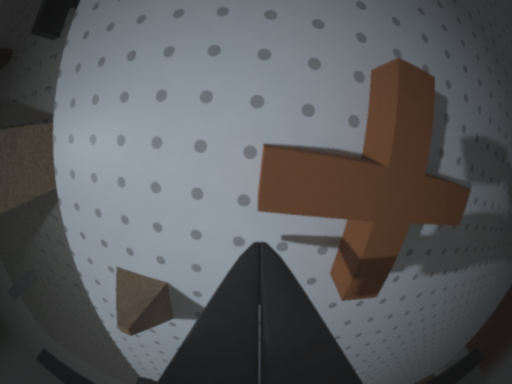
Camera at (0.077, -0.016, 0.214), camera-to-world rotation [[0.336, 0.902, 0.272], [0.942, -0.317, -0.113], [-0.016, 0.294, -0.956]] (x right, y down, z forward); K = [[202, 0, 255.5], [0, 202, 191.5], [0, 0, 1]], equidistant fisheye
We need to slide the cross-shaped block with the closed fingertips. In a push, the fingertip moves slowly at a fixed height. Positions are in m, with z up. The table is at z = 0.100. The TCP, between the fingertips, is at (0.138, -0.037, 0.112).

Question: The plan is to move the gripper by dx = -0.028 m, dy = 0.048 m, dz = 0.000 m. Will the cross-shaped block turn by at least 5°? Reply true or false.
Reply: true

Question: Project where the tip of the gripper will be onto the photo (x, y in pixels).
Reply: (327, 174)
